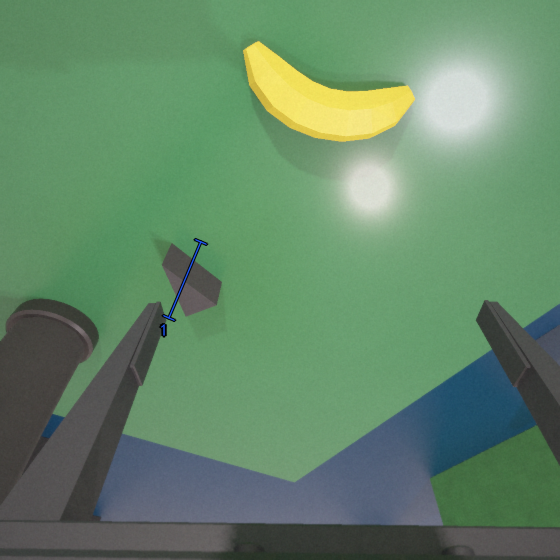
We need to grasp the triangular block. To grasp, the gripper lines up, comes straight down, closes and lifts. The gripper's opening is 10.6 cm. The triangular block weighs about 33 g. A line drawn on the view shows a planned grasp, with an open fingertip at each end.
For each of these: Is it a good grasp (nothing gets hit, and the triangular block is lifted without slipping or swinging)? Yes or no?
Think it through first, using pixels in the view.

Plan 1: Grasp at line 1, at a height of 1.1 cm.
Open fingertips: [168, 317] and [200, 241]
Way in: clear.
The fingers overlap it by 2.3 cm from their tips.
Width at the pads: 2.6 cm
Once gripped, the pads press on it about 15° from head-on.
Weight: about 33 g
Center of mass: [192, 284], 0.8 cm horizontally from the middle of where it's gripped
The pads can hold that.
Answer: Yes
